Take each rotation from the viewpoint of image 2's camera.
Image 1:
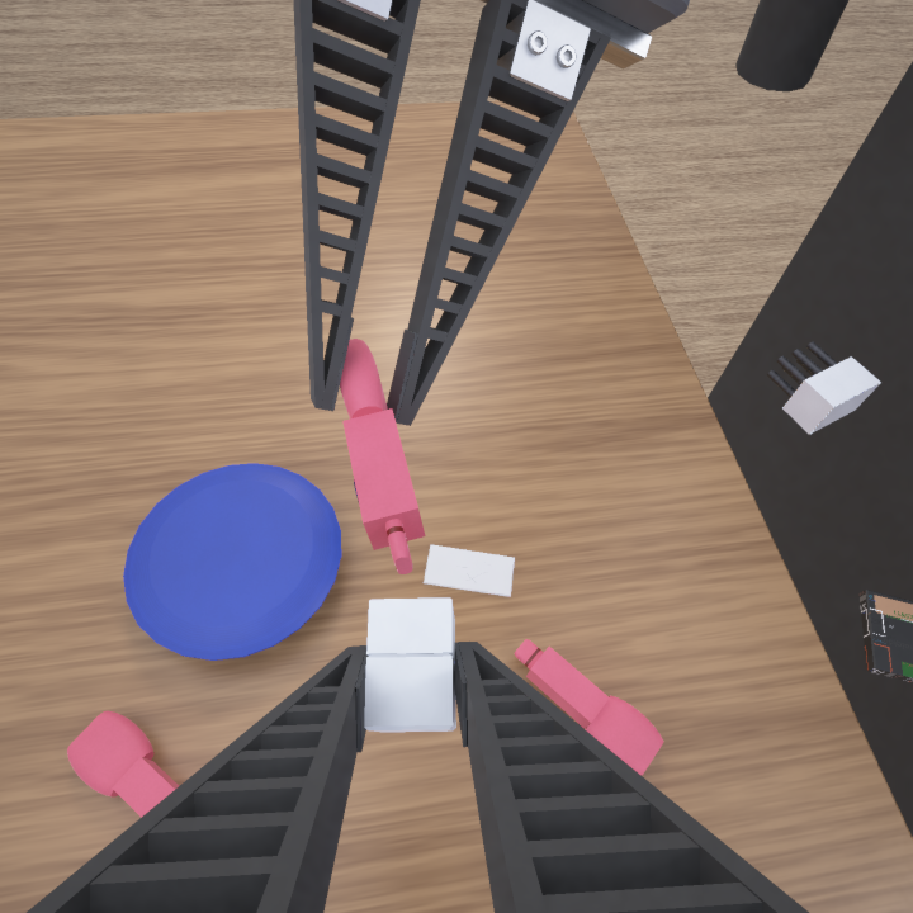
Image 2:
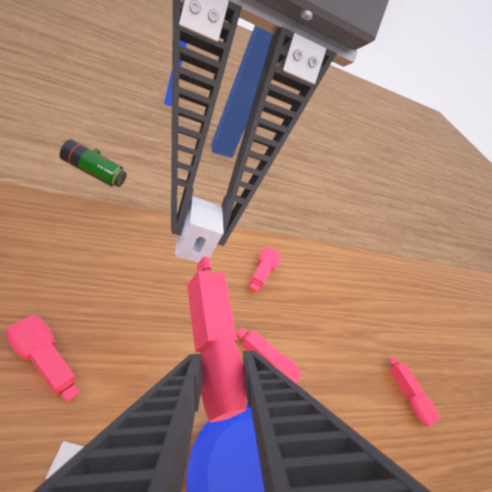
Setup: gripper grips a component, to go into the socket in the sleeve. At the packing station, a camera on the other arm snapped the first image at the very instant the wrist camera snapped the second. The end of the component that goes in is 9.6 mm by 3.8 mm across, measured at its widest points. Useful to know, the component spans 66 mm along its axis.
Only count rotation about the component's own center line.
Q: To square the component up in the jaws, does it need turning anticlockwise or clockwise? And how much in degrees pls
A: anticlockwise, 28 deg
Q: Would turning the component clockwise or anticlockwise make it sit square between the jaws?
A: anticlockwise
